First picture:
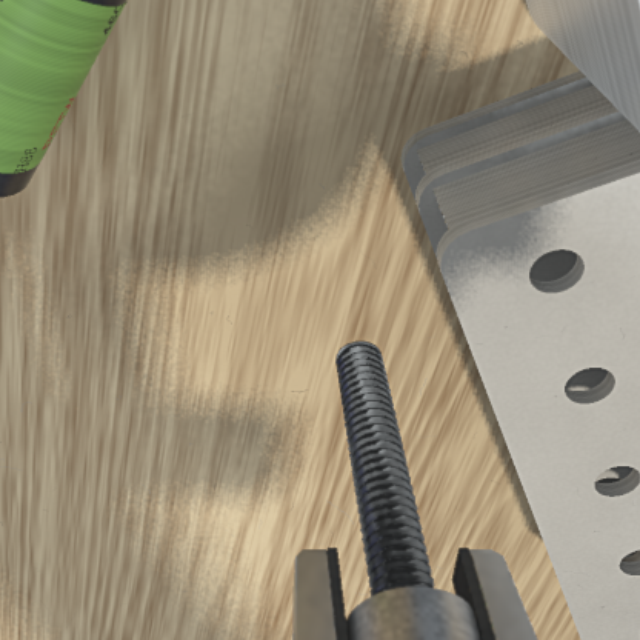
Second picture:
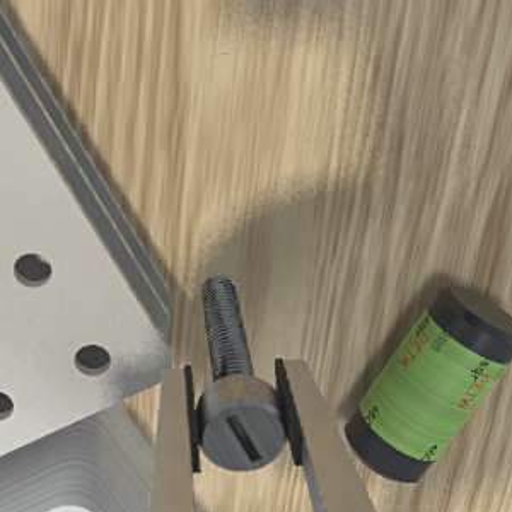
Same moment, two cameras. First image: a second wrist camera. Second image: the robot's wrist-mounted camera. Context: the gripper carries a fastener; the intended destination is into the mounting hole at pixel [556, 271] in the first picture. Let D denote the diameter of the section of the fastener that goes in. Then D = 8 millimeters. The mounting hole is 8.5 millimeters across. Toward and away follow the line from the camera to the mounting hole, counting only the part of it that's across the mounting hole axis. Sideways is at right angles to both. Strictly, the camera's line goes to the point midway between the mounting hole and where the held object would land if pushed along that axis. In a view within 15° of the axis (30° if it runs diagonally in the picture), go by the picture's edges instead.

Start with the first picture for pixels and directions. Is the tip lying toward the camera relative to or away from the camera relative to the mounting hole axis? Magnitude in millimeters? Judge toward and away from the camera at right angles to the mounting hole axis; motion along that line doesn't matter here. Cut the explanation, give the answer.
Away, 4 mm
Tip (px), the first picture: (358, 357)
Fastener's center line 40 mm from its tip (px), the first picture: (401, 582)
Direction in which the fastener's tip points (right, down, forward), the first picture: [0.00, -0.50, 0.86]
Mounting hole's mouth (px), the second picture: (92, 360)
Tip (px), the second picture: (218, 290)
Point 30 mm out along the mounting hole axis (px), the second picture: (85, 440)
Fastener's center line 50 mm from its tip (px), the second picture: (241, 427)
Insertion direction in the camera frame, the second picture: [0.00, -0.42, 0.91]
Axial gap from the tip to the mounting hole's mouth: 1 mm
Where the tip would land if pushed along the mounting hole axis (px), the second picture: (218, 287)
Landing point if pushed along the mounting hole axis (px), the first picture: (357, 351)
